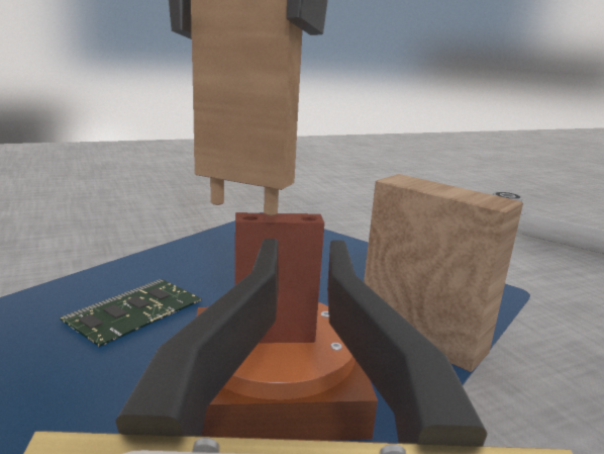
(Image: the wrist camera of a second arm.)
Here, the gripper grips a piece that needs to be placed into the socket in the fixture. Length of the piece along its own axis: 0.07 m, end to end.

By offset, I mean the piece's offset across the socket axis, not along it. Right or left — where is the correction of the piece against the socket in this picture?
Right
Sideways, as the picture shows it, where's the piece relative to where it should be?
Too far left
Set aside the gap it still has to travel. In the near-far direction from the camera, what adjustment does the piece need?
Move it farther from the camera.
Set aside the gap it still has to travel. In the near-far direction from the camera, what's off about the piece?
It's too near the camera.
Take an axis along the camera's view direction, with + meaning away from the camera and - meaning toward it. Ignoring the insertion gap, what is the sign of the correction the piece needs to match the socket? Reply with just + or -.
+
